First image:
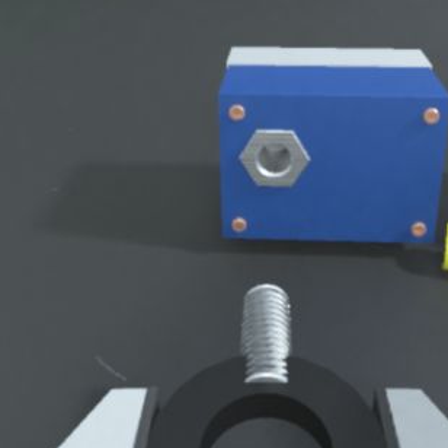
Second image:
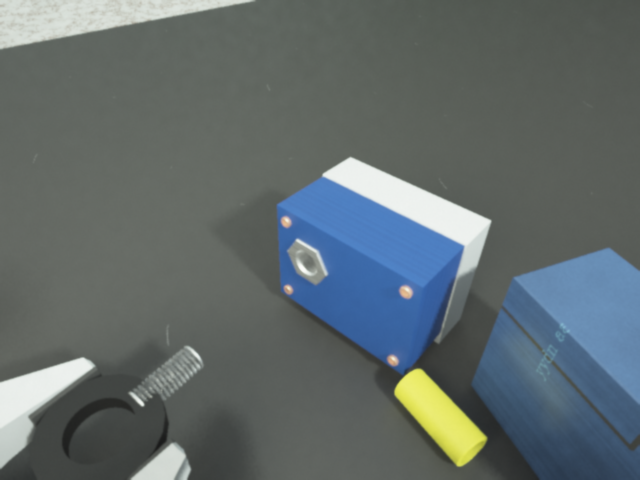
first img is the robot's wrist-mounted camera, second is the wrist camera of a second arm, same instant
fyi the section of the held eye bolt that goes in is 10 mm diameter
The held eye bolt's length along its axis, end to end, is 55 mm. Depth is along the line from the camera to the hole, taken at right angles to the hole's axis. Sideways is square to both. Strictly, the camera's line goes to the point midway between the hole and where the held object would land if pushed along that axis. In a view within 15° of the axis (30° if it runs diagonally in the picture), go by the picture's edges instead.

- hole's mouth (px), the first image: (274, 159)
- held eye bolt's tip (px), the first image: (266, 301)
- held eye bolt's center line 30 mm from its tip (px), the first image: (266, 429)
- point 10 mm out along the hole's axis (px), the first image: (273, 175)
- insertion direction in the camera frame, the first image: [0.04, -0.36, 0.93]
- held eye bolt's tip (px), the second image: (194, 356)
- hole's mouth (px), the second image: (306, 263)
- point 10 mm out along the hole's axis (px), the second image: (289, 275)
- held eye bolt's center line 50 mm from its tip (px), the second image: (58, 471)
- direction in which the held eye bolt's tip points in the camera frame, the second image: [0.62, -0.51, 0.59]
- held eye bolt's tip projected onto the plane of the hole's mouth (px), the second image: (306, 271)
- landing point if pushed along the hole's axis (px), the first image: (274, 172)
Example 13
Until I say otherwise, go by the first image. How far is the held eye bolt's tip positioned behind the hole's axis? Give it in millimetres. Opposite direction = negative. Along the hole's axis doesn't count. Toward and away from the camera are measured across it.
5
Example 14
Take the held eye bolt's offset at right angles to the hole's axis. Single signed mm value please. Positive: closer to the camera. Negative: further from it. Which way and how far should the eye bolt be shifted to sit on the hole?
5
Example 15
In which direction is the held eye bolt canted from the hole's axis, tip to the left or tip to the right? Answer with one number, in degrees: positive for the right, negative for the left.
-3
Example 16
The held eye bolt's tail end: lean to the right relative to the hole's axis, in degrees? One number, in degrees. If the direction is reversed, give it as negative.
3
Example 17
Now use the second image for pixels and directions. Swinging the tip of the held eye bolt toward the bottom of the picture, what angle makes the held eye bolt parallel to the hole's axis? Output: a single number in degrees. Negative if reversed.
3
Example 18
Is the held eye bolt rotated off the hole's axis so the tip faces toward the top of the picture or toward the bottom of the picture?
up
